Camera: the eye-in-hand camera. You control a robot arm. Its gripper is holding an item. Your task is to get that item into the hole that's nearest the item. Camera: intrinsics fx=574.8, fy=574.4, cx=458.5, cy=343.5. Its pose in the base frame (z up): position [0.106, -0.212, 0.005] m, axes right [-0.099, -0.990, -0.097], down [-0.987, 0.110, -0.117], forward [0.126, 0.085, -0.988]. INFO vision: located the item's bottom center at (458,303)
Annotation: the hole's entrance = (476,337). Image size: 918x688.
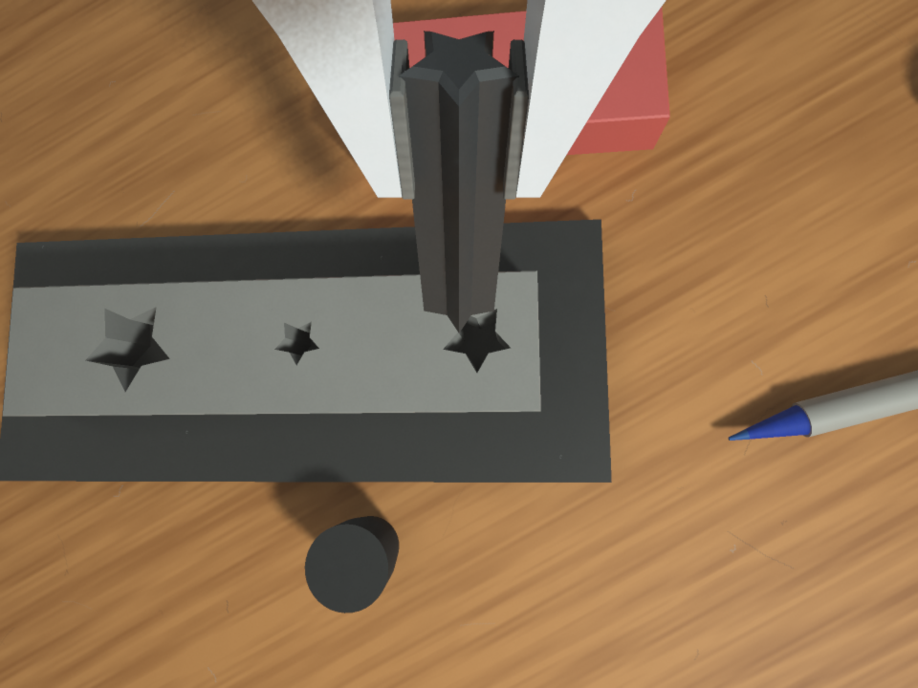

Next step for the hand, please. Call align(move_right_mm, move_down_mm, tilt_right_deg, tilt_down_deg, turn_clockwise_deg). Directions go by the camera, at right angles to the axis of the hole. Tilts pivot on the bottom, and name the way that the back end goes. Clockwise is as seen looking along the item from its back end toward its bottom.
align(1.6, 3.1, -5, 21, 0)
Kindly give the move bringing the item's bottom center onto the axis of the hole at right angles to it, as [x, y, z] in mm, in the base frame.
[-3.3, -1.2, 0.0]
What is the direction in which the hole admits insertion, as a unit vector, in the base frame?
[0.00, 0.00, -1.00]
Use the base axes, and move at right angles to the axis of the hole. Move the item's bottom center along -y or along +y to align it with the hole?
-y
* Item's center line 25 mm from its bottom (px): (458,231)
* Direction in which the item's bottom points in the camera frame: [0.00, 0.46, 0.89]
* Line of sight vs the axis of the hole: 8°
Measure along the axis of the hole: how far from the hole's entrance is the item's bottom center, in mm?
Hard to tell from nearly end-on: roughly 24 to 41 mm. A look from the side would settle it.
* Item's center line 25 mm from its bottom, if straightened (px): (445,277)
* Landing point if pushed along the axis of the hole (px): (471,326)
